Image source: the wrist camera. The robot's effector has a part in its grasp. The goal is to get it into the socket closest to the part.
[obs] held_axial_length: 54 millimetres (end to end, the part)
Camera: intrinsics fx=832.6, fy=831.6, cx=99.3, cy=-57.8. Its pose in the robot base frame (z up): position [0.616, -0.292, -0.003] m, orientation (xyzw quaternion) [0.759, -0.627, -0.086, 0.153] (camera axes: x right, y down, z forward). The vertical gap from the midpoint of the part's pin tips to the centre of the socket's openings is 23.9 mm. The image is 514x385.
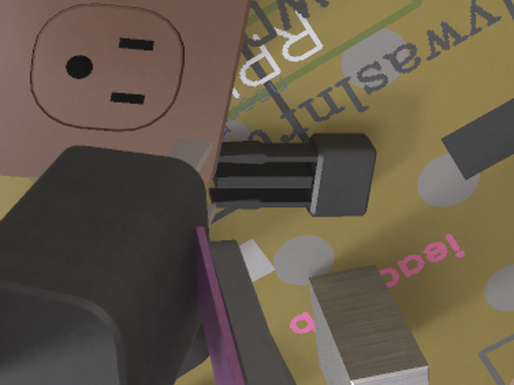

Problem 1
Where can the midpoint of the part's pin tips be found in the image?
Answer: (171, 169)

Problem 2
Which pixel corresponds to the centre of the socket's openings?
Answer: (107, 69)

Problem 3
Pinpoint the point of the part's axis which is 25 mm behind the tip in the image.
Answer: (119, 250)

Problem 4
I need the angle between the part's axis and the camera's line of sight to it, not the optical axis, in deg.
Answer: 37

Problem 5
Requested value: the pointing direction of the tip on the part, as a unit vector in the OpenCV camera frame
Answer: [0.40, -0.27, 0.87]

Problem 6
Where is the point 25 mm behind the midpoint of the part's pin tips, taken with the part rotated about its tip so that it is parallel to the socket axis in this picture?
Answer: (194, 265)

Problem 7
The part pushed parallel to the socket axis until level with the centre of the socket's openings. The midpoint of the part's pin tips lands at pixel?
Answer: (155, 102)

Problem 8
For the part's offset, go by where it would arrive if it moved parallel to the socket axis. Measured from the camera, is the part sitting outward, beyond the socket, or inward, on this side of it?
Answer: Outward

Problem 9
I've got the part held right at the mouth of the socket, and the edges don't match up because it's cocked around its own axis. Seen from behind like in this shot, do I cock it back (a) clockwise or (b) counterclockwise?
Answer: a

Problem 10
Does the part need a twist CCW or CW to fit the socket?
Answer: It needs a 14° twist CW.

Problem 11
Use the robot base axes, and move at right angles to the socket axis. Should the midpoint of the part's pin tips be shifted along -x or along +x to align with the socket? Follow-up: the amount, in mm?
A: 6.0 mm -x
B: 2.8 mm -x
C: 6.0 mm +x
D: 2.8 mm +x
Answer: C

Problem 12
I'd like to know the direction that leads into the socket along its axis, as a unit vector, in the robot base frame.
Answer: [0.00, 0.00, -1.00]

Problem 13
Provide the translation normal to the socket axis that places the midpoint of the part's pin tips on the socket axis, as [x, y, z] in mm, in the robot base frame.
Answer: [6.0, 11.6, 0.0]

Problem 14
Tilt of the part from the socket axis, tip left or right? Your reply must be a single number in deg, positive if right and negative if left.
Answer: 26

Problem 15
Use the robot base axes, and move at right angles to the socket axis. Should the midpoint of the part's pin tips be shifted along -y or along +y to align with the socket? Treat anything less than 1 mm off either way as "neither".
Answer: +y

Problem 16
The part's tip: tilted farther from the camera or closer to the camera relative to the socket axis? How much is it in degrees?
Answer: 8° farther

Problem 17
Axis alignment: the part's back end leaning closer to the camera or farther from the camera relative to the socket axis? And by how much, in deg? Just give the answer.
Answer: 8° closer

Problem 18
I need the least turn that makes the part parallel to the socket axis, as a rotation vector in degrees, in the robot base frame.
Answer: [27, 3, 0]

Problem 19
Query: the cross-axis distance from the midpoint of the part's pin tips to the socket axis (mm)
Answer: 13.1
